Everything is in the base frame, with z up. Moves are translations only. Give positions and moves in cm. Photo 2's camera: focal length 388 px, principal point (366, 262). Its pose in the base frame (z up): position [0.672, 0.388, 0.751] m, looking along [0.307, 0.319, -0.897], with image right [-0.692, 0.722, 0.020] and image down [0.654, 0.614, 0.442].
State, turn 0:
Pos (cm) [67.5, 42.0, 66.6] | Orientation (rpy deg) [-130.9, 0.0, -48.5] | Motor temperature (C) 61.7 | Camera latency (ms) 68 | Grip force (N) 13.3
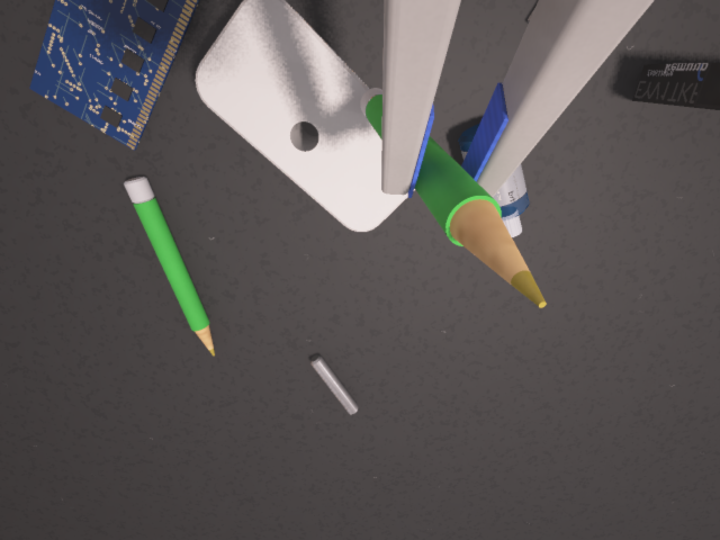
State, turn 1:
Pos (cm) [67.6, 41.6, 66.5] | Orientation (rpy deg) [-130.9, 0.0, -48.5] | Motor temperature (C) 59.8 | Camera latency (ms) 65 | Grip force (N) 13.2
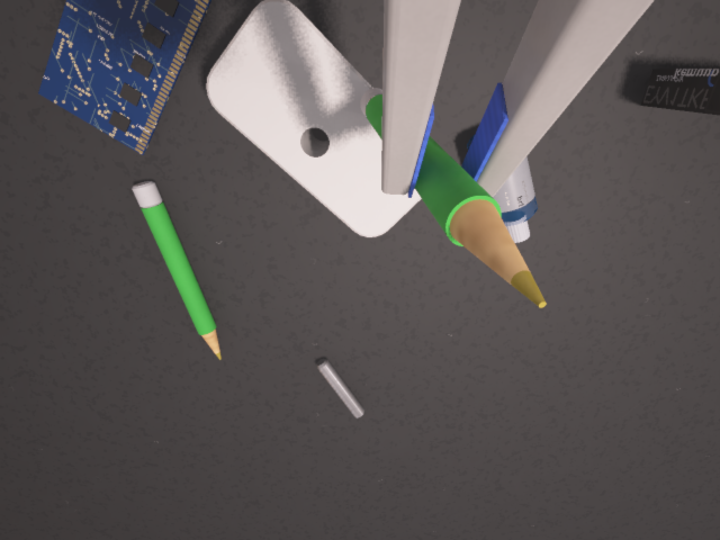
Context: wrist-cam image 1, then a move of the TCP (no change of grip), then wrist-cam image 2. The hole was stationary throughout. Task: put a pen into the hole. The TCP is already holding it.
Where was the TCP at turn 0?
[67.5, 42.0, 66.6]
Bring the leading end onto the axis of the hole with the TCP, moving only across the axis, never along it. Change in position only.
[2.6, -0.6, 0.0]
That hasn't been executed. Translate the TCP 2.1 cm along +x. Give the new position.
[69.7, 41.6, 66.5]
